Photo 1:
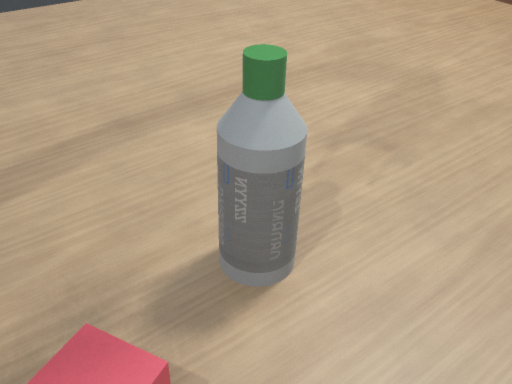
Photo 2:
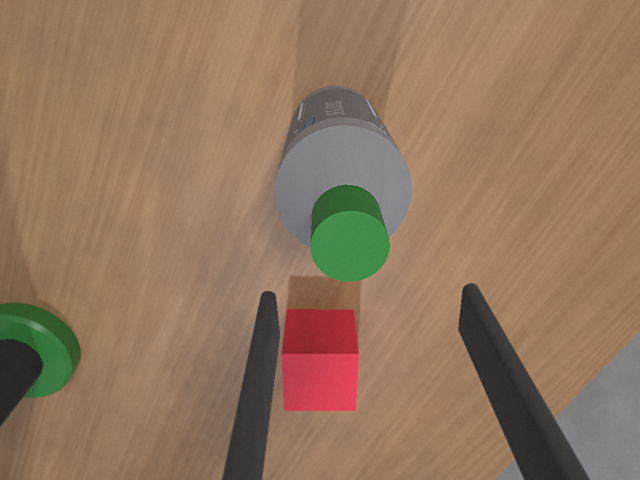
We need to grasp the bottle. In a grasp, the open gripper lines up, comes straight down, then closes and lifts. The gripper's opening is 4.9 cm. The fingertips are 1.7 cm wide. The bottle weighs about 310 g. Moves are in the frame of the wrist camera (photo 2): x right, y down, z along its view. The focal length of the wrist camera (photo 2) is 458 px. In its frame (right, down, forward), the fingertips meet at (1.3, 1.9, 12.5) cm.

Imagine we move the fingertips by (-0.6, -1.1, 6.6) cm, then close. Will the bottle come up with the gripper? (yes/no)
no

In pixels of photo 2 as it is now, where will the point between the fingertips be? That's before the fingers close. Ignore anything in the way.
(336, 259)

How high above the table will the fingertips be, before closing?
15.3 cm

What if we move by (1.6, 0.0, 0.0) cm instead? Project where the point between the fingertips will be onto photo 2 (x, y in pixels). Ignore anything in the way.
(427, 310)

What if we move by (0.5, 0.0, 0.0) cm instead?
(387, 310)

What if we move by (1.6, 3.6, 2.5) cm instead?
(408, 410)

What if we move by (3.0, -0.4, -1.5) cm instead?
(500, 305)
